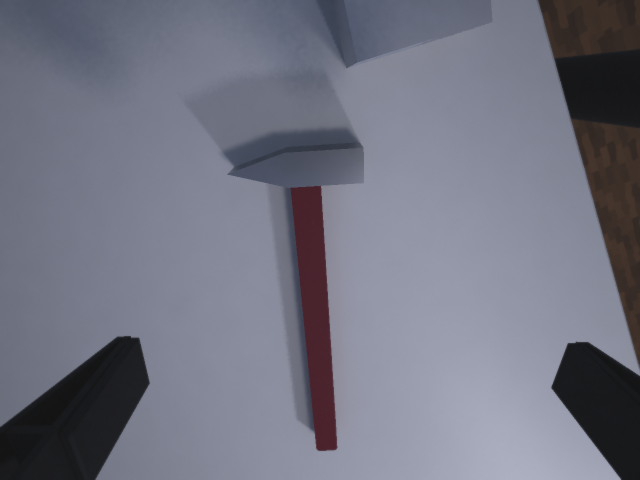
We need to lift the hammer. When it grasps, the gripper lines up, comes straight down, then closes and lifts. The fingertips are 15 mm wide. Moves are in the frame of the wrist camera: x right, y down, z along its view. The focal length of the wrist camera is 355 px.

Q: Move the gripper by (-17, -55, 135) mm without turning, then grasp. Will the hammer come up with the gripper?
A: No.

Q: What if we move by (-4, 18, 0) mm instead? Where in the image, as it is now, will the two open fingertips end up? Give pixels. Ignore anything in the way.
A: (129, 429) and (542, 433)

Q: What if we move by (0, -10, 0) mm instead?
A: (145, 322) and (558, 327)
